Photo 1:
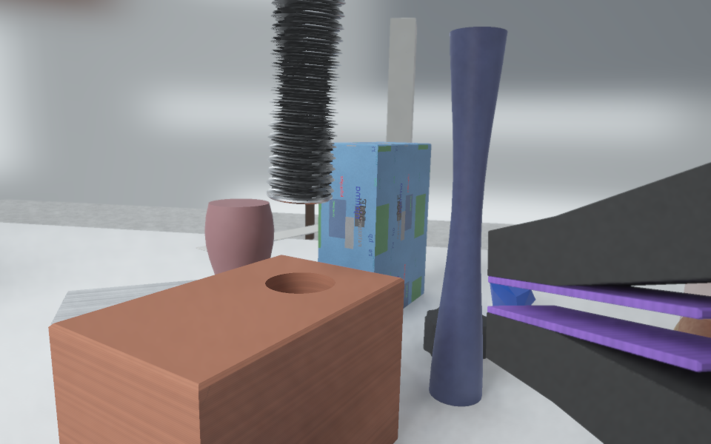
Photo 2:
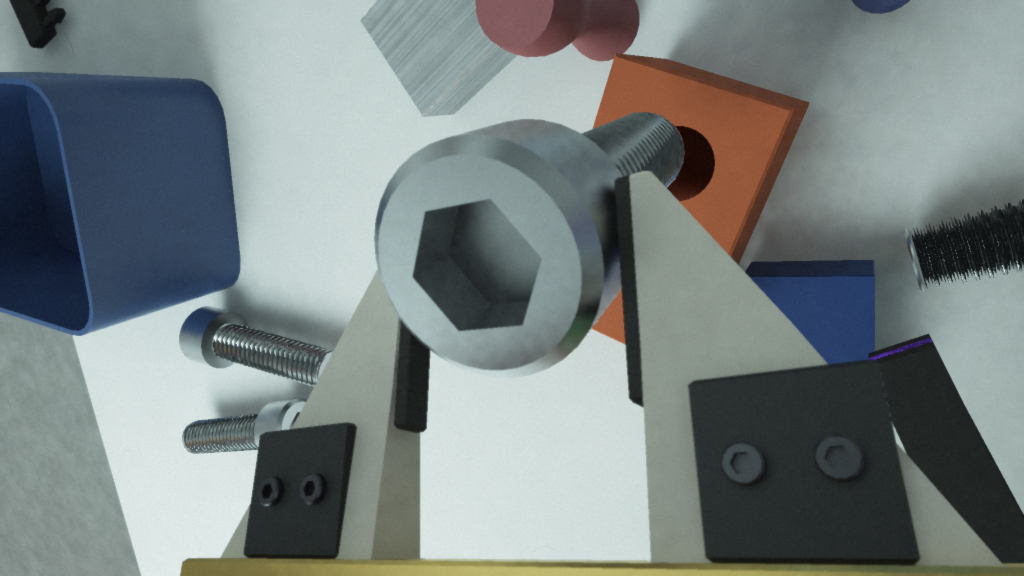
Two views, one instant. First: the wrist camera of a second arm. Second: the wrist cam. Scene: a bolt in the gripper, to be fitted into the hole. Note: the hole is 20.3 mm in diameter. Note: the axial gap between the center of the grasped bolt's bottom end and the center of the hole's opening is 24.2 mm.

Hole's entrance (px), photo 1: [300, 282]
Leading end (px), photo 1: [299, 197]
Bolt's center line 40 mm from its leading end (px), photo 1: [306, 54]
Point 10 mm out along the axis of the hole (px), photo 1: [300, 248]
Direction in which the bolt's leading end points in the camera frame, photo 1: [-0.07, 0.97, 0.25]
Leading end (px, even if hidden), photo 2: [644, 152]
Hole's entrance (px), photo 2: [676, 164]
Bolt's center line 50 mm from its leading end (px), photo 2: [580, 195]
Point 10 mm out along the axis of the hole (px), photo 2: [667, 168]
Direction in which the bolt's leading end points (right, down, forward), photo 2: [0.39, -0.33, 0.86]
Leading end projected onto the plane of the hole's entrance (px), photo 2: [669, 144]
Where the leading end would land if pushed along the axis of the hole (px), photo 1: [299, 276]
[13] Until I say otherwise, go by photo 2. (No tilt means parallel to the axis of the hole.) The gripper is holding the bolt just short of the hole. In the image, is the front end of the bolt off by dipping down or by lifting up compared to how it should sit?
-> up
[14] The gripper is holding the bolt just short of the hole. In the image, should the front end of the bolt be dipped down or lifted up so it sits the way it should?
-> down
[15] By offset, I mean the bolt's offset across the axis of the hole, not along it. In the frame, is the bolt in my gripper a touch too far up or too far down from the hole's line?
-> up
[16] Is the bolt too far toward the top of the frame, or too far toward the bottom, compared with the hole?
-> Too far toward the top
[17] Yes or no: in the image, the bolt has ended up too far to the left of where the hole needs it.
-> Yes
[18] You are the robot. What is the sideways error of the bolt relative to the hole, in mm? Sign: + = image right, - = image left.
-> -2.3 mm
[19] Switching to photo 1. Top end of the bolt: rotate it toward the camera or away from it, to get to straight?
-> Away
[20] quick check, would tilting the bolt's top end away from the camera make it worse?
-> no
